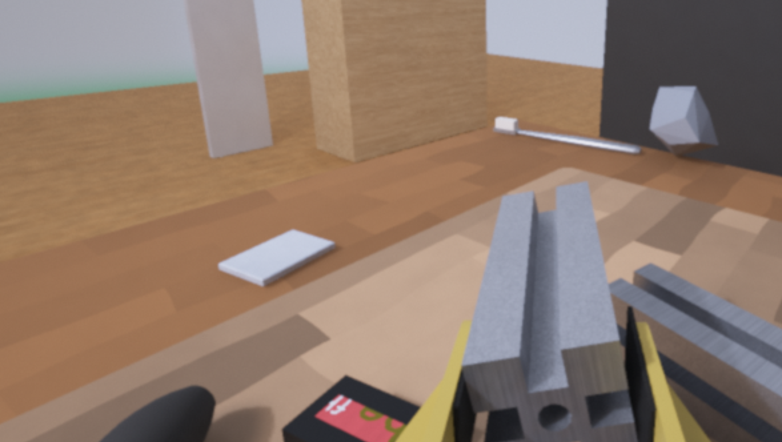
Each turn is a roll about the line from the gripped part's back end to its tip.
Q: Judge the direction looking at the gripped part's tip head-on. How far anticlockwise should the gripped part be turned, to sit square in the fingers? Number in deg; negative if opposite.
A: 11

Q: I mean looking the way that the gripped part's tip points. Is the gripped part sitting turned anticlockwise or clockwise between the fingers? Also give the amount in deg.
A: anticlockwise, 11 degrees

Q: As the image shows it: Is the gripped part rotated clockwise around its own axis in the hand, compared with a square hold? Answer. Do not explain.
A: no
